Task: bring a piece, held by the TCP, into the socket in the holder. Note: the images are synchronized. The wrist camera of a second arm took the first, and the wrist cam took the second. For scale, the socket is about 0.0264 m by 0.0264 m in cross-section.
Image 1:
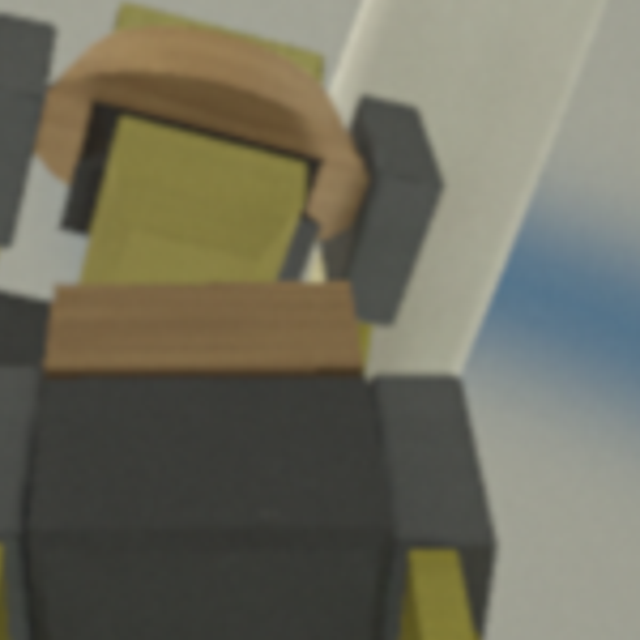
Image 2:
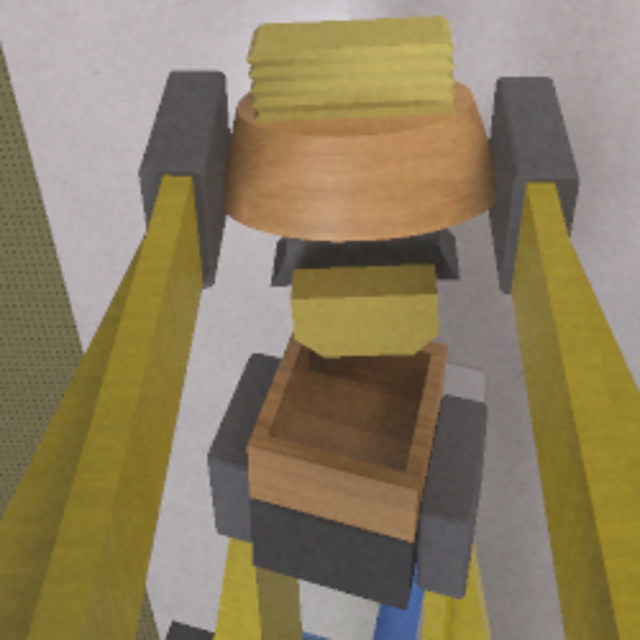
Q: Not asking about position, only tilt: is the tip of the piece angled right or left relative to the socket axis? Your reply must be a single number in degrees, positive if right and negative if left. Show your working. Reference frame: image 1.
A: Tip at [178, 294]
50 mm back along its center line: [210, 87]
If it were straight, that would be at [175, 107]
The difference has a component of 34.8 px right
At about 6.57 px/mm, that's 34.8 / 6.57 = 5.3 mm
Its rear end leans asin(5.3 / 50) = 6° that way, so its tip points left
Final answer: -6
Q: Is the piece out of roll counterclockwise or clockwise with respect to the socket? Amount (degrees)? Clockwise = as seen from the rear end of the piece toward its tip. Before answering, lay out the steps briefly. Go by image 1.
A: Across its tip, its midline runs from [116, 279] to [240, 310]
Matched to the socket, that would run from [114, 291] to [243, 298]
So it's rolled about 14° counterclockwise
Final answer: Counterclockwise, 14°
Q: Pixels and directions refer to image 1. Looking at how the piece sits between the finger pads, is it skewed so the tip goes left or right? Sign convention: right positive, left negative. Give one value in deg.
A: -4
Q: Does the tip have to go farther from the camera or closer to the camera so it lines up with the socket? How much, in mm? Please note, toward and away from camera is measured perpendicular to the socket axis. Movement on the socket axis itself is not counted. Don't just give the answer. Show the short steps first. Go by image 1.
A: Tip at [178, 294], socket at [200, 399]
Gap along the axis ≈ 19.4 mm
Pushed straight in, it lands at [180, 393]
Its miss has a component of 6.5 px closer to the camera
Scale that way ≈ 6.93 px/mm
Offset = 6.5 / 6.93 = 0.9 mm
Final answer: Farther, 0.9 mm
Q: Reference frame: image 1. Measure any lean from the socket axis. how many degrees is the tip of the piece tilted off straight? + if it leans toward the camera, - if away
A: -4°
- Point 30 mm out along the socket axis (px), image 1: [195, 254]
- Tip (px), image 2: [369, 321]
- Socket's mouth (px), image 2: [353, 392]
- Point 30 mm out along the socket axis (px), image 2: [357, 281]
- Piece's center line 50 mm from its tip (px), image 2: [353, 88]
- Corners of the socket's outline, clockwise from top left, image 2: [309, 324], [432, 353], [405, 472], [267, 435]
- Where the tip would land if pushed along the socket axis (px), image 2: [366, 391]
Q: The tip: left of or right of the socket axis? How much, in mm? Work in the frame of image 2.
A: Right, 2.5 mm
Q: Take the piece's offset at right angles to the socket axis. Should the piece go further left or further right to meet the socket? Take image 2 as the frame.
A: left
